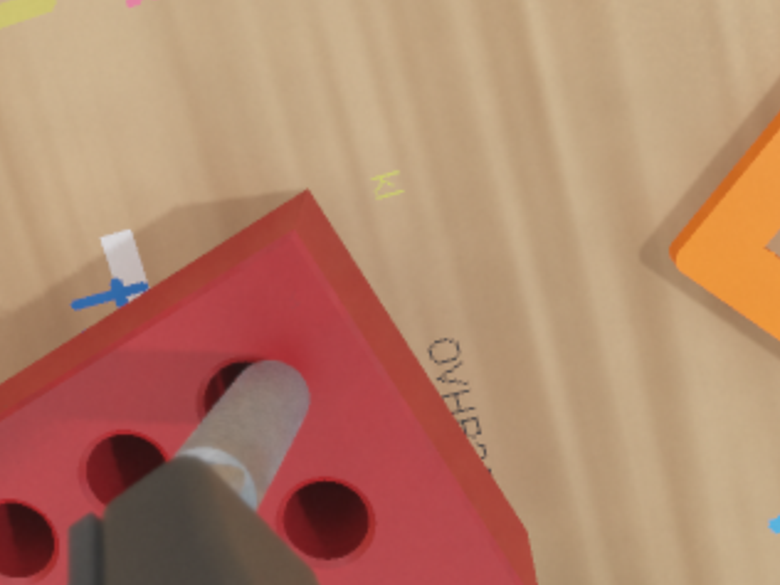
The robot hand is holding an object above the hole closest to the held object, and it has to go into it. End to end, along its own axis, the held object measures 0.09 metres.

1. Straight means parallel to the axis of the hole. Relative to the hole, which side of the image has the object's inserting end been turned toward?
Right
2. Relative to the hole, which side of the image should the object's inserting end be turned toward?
Left
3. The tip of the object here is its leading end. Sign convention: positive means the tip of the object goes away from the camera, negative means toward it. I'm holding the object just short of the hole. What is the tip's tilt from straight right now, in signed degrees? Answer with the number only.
5
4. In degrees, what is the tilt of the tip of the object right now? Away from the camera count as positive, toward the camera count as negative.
+5°
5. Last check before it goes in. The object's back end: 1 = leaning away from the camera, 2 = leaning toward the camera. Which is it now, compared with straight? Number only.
2
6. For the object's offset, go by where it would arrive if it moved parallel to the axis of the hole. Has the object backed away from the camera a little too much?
No
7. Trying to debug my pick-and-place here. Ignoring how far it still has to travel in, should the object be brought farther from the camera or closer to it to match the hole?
Farther
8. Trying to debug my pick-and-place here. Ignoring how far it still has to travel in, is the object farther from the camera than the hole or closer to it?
Closer
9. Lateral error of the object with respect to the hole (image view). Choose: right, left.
Right
